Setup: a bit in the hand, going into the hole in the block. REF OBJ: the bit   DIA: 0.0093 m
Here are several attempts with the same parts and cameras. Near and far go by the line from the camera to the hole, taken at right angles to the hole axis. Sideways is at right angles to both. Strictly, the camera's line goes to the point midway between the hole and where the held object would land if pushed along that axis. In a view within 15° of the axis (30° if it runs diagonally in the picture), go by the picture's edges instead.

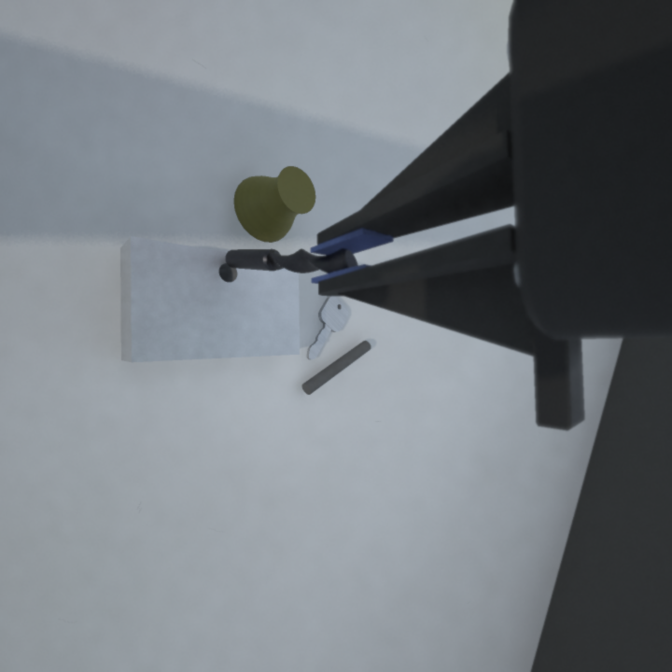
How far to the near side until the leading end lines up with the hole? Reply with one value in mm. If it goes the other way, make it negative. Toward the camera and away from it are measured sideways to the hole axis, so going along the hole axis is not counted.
4
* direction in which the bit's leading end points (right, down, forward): [-0.66, -0.18, 0.73]

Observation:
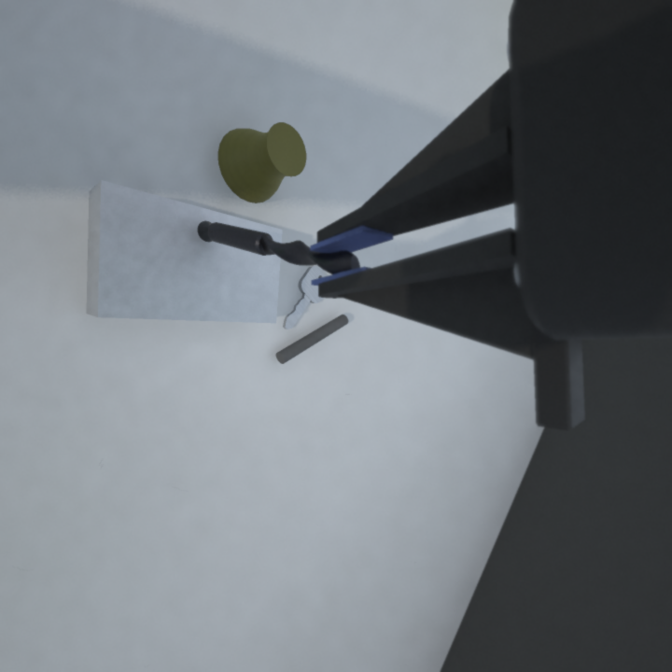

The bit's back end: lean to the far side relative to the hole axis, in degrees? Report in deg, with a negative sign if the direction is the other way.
1

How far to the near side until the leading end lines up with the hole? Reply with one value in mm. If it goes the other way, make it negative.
1
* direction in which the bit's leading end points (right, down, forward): [-0.74, -0.31, 0.59]

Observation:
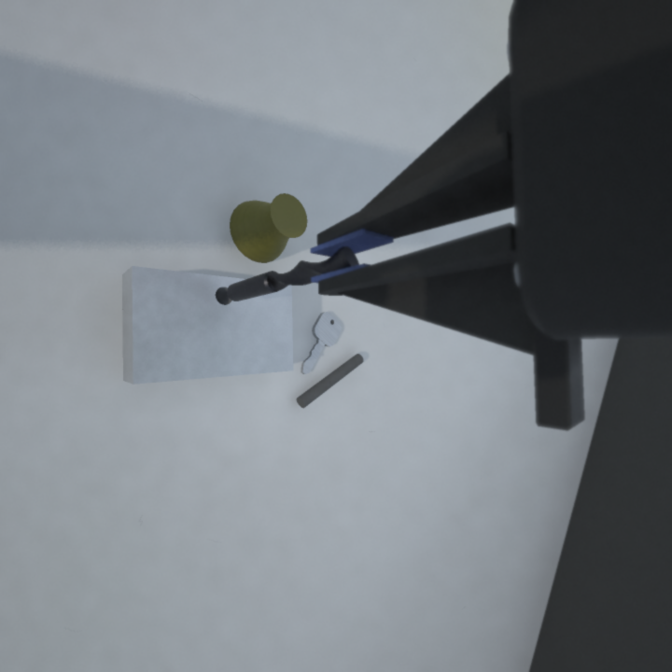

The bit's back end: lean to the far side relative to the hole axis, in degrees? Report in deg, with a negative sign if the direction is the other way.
0

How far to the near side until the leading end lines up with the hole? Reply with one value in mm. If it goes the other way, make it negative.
0
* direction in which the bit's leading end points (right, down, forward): [-0.66, 0.03, 0.75]

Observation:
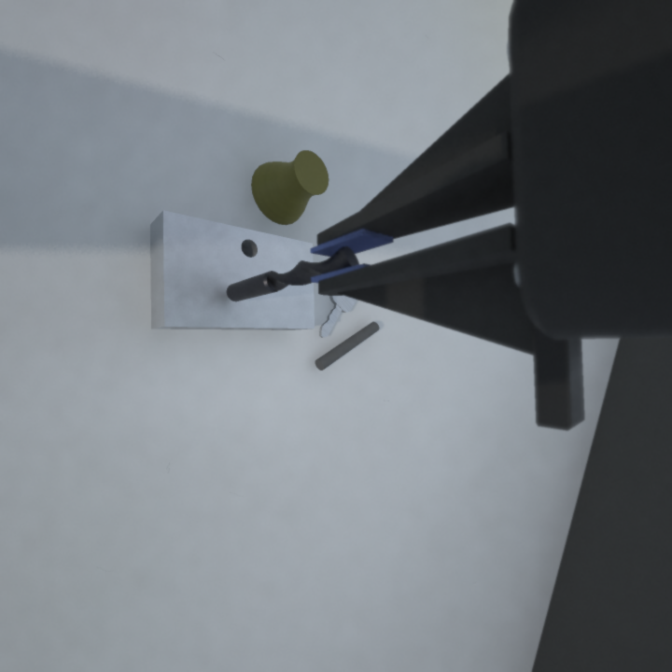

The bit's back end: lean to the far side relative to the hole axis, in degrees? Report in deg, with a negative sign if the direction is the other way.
0

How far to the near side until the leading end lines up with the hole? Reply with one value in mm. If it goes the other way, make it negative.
-22
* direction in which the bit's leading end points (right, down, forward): [-0.66, 0.03, 0.75]

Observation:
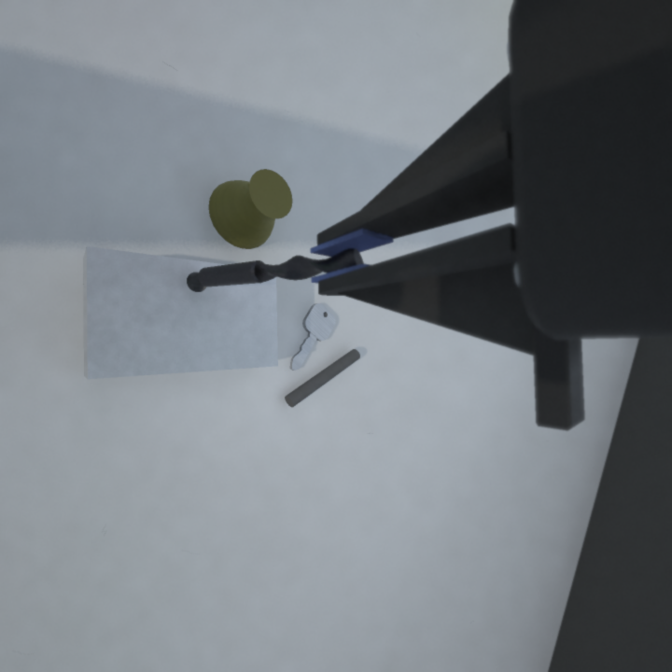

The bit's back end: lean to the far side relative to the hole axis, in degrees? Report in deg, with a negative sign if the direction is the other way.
11

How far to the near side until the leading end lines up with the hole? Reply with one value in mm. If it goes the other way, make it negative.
3
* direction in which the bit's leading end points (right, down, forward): [-0.81, -0.04, 0.59]

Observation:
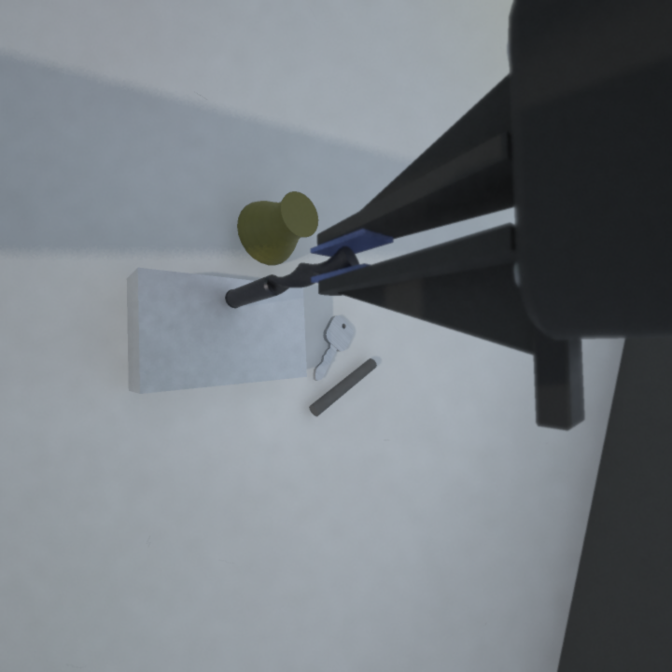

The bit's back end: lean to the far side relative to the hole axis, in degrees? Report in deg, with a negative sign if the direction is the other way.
0

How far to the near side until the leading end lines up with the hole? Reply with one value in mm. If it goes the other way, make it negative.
0
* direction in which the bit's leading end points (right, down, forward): [-0.66, 0.07, 0.75]

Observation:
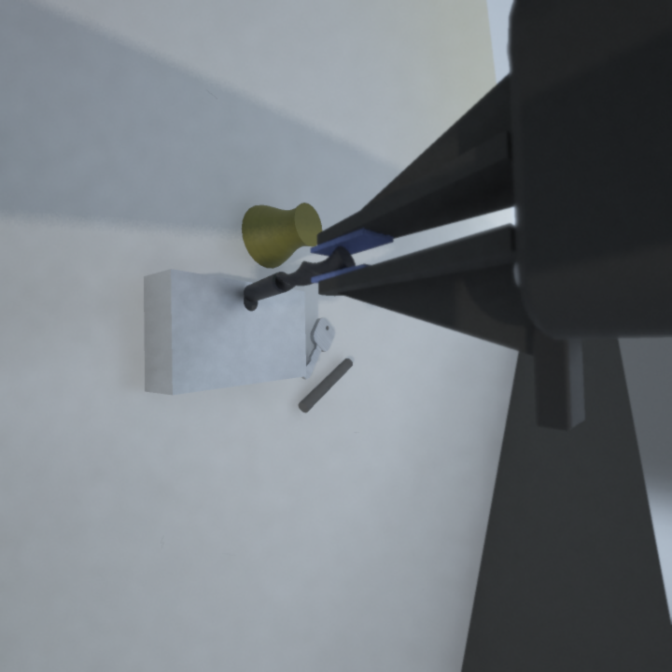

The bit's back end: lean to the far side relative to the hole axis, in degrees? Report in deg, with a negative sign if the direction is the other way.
-20
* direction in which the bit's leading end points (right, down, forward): [-0.56, 0.03, 0.83]

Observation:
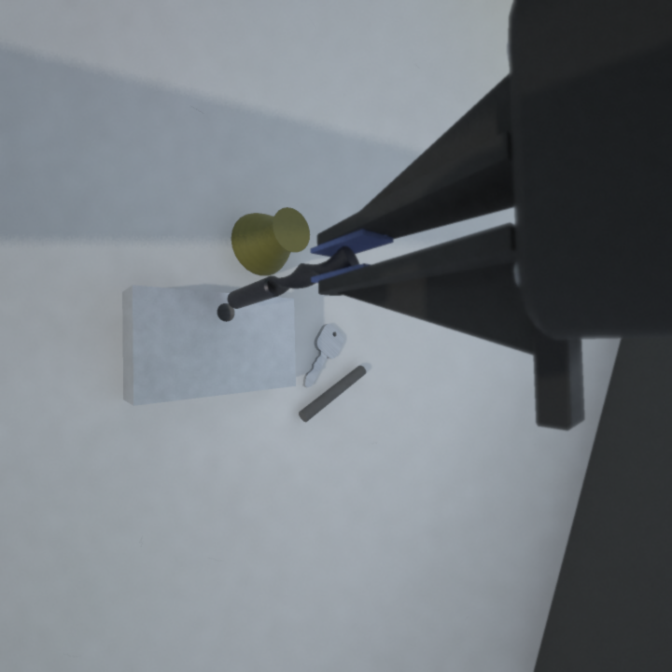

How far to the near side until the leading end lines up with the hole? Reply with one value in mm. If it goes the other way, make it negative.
2
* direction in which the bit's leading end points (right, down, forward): [-0.66, 0.08, 0.75]
